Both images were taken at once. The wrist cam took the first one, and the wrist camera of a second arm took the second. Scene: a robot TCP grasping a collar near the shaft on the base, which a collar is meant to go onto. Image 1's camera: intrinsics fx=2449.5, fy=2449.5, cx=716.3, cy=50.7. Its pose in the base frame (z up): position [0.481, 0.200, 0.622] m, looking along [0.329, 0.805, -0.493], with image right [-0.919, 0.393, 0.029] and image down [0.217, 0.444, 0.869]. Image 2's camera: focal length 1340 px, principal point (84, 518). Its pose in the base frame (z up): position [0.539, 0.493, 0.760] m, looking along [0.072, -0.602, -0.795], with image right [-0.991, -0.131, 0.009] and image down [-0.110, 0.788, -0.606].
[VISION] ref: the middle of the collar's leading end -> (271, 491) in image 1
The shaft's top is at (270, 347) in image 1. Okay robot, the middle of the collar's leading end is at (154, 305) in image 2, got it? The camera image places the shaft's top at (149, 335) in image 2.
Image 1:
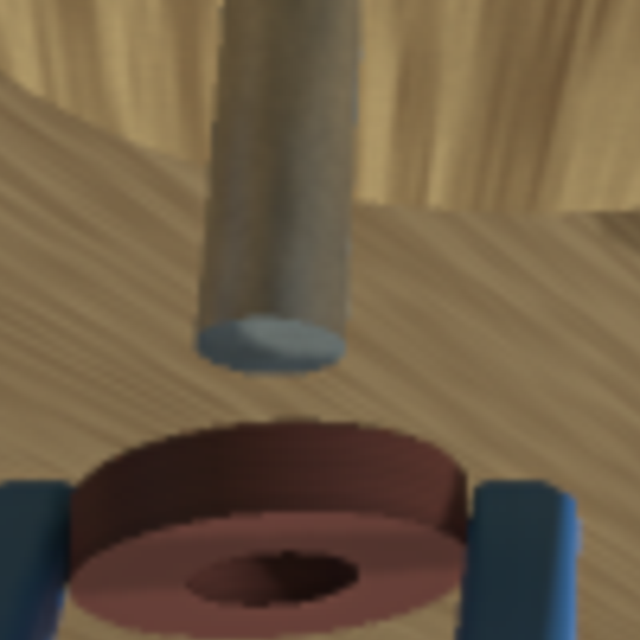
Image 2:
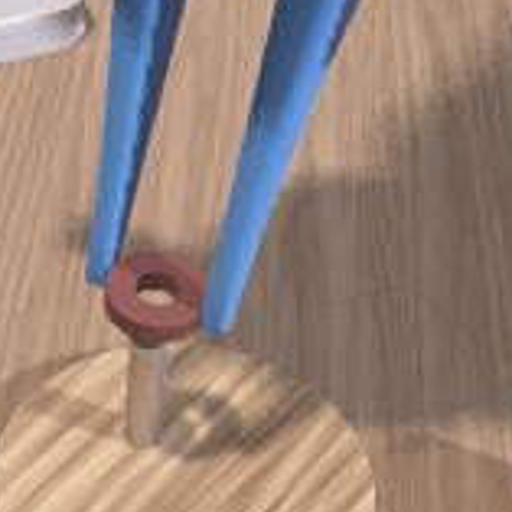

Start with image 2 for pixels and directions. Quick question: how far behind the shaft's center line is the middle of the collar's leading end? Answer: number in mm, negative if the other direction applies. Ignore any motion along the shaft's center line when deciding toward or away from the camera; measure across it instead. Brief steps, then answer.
Image 2: leading end at (154, 305), shaft at (149, 335)
Image 1: leading end at (271, 491), shaft at (270, 347)
Let g be the gap along the axis, d the offset away from image 2's camera, and s the offset to the right in image 2
s ≈ 0.6 mm
In image 2 it looks 5.8 mm out along the axis: 0.71 g + 0.7 d = 5.8
In image 1 it looks 7.4 mm out along the axis: 0.92 g - 0.31 d - 0.23 s = 7.4
Solving: g = 8.2 mm, d = 0.0 mm
So: 0.0
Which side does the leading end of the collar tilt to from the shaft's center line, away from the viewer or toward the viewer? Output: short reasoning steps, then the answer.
If it were straight, the collar would be seen about 46° from end-on
It's seen about 44° from end-on
Its rear end leans 46 - 44 = 2° toward the viewer, so its leading end points away from the viewer
So: away
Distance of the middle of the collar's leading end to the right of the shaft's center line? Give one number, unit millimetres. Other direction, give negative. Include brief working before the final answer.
Leading end at (154, 305), shaft at (149, 335)
Gap along the axis ≈ 8.1 mm
Pushed straight on, it lands at (152, 335)
Its miss has a component of 3.3 px to the right
Scale that way ≈ 5.04 px/mm
Offset = 3.3 / 5.04 = 0.7 mm
So: +0.7
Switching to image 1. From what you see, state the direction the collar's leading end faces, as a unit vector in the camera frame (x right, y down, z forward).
[-0.11, -0.87, 0.49]
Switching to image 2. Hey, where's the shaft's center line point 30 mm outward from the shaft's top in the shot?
(157, 216)
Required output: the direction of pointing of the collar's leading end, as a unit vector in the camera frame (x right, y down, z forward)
[-0.08, 0.57, 0.82]
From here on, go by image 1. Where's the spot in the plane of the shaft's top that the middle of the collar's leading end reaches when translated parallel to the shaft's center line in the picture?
(280, 345)
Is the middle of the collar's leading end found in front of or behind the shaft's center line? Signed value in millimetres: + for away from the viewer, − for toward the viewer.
-0.4
